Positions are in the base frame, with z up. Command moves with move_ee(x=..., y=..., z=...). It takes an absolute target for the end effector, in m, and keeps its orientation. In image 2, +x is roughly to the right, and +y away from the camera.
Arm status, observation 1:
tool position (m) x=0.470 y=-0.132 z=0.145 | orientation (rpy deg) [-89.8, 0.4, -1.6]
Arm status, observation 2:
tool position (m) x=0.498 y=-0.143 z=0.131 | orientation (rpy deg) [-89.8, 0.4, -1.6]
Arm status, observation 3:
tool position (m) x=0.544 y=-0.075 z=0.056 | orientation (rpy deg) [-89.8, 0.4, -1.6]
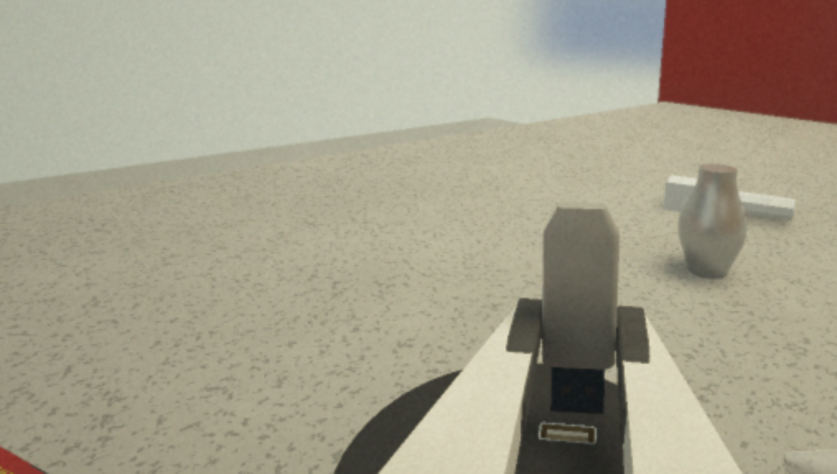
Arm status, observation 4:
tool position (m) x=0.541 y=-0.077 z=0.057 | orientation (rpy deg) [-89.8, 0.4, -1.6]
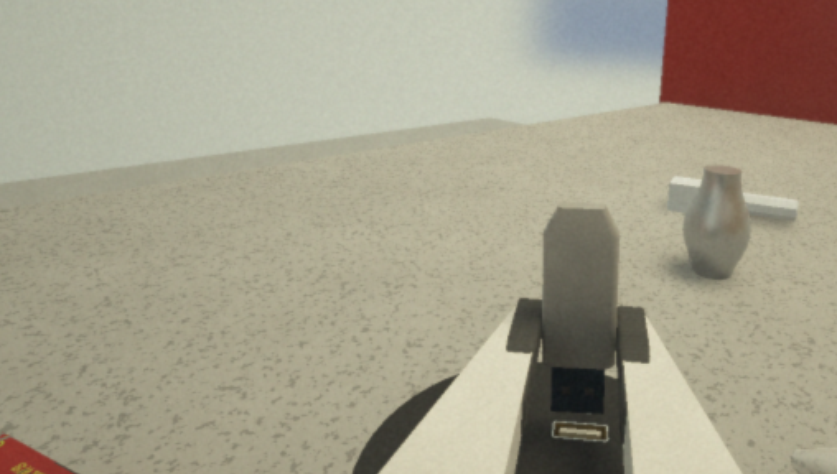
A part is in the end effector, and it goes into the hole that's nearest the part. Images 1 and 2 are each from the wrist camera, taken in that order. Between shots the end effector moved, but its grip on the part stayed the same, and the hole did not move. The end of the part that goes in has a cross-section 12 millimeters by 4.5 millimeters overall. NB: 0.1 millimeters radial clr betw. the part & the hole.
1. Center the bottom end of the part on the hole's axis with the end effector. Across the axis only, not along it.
move_ee(x=0.542, y=-0.077, z=0.057)
